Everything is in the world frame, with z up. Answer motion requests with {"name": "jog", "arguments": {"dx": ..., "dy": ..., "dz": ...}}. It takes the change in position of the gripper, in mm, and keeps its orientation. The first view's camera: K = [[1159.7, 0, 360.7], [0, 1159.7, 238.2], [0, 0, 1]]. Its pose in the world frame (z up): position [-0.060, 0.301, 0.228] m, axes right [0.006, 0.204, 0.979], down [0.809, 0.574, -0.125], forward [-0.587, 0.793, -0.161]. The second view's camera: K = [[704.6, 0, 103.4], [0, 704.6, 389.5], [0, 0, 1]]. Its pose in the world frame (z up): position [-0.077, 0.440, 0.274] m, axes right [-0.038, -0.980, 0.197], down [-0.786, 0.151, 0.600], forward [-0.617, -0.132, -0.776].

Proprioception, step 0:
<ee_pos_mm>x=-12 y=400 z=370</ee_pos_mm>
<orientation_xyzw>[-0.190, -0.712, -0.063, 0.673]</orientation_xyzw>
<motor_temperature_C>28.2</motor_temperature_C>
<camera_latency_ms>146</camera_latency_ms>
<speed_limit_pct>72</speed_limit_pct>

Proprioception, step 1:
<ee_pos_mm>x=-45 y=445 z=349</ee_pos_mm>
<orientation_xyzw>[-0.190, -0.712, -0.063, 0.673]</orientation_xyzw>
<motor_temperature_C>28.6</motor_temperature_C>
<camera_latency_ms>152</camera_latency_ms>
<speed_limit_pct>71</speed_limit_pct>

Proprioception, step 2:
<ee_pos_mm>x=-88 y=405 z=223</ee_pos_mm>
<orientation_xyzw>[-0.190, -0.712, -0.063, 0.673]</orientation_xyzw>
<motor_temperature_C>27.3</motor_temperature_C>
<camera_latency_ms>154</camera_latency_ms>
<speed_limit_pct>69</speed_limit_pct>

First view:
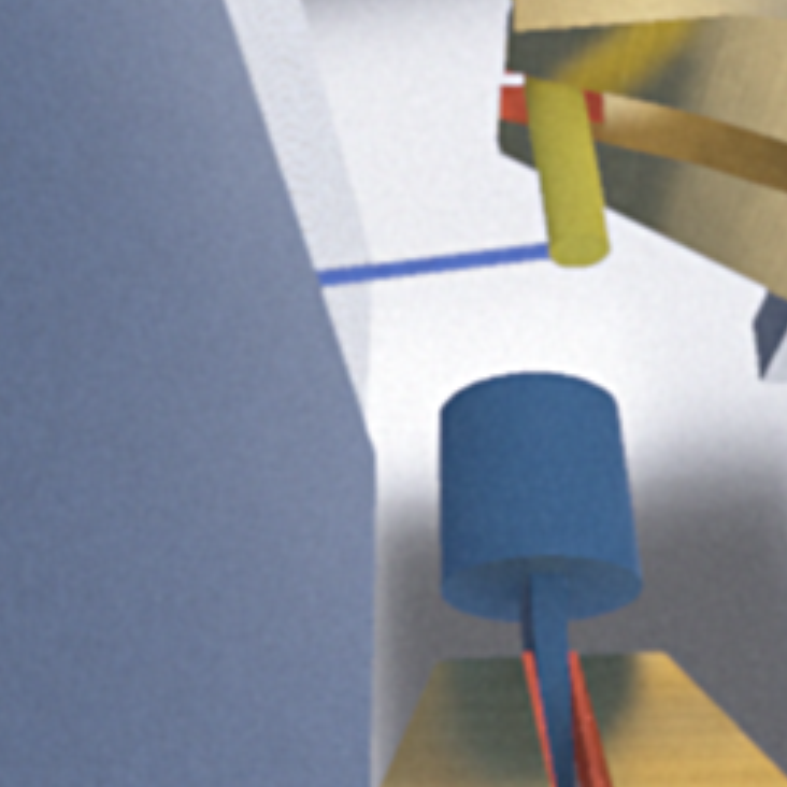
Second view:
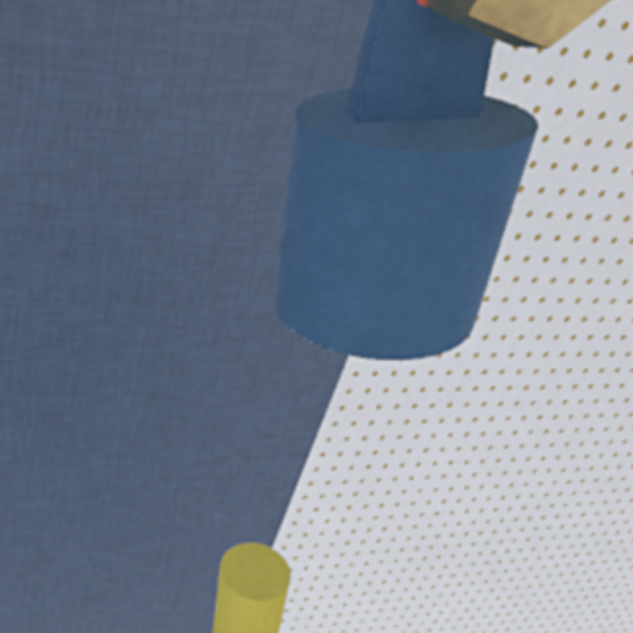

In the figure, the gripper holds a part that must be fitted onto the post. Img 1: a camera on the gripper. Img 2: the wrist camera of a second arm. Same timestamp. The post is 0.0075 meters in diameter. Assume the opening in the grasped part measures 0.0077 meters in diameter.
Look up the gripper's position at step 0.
x=-12 y=400 z=370
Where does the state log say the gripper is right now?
x=-88 y=405 z=223
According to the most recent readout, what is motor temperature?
27.3 C
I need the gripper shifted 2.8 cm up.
{"name": "jog", "arguments": {"dx": 0, "dy": 0, "dz": 28}}
